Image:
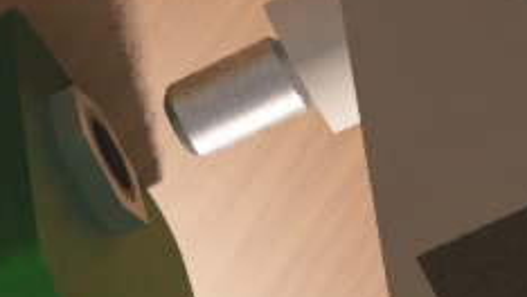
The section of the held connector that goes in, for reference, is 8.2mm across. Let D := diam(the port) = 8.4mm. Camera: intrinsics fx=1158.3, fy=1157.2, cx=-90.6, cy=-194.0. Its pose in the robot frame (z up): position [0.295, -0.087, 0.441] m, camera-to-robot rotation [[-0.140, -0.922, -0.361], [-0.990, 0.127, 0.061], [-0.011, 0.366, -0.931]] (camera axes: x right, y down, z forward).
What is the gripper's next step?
Move the held connector 1 mm toward the top of the picture and 5 mm further from the camera. Then guide it straight in.

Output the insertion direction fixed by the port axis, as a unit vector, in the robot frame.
[-0.42, 0.91, 0.00]

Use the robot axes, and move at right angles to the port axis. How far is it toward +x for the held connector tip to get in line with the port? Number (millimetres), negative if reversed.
-2

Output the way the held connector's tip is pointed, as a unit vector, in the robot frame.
[-0.42, 0.91, -0.02]

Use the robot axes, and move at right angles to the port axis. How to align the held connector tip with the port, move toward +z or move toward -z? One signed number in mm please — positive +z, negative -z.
-4

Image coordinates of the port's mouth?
(110, 153)

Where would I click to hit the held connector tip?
(176, 126)

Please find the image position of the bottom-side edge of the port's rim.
(129, 190)

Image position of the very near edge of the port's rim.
(103, 157)

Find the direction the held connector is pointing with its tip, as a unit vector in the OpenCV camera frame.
[-0.84, 0.50, 0.23]

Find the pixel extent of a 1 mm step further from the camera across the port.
1.8

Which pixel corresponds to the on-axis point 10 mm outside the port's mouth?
(191, 113)

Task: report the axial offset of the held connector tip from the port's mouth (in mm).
9

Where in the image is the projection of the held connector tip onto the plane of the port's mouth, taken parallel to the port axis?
(105, 162)
